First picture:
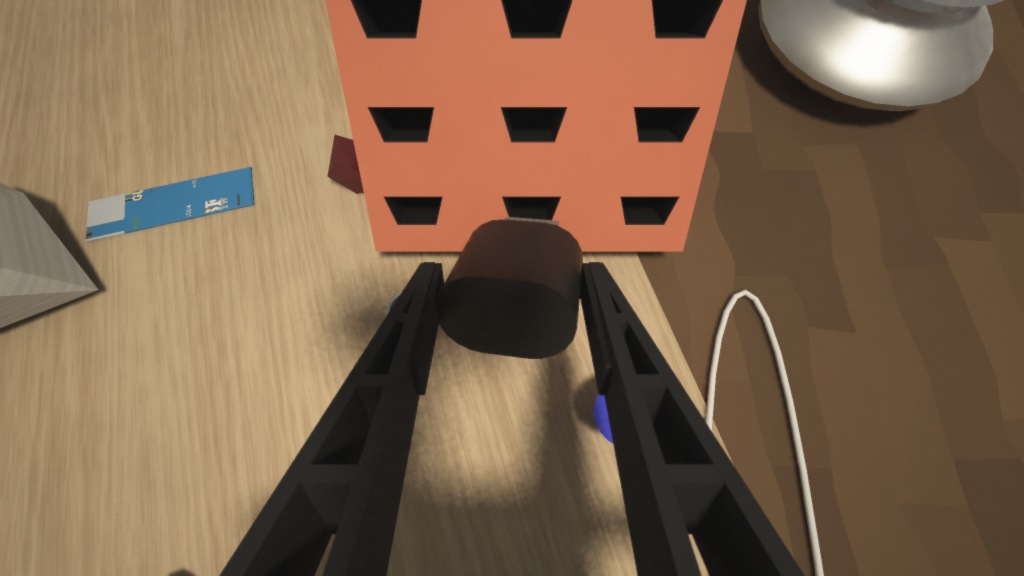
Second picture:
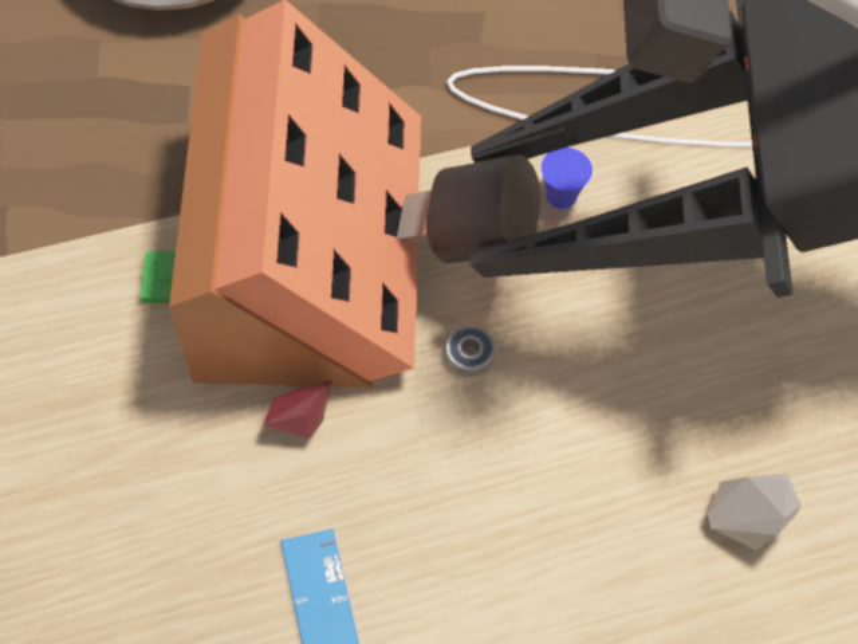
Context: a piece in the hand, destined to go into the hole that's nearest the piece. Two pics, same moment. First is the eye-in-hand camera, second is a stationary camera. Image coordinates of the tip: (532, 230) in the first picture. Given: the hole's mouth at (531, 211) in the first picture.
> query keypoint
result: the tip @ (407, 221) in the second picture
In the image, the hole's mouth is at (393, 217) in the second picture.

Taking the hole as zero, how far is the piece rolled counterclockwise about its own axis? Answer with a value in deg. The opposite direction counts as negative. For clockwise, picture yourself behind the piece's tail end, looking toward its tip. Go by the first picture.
0
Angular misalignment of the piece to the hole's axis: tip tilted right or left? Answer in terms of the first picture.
right
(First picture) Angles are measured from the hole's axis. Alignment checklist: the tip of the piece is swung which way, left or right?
right
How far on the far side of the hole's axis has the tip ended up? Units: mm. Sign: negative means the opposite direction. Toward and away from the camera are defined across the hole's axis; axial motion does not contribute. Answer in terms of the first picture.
7.0
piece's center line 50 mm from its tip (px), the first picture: (507, 308)
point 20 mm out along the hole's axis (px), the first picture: (533, 235)
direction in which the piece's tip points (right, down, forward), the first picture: [0.18, -0.56, 0.81]
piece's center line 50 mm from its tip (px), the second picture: (509, 206)
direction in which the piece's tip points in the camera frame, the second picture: [-0.81, 0.08, 0.58]
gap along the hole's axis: 2.3 mm
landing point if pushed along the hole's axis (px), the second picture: (403, 223)
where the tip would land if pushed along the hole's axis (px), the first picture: (531, 227)
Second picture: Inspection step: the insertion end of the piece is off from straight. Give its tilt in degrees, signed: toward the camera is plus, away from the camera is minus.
-6°
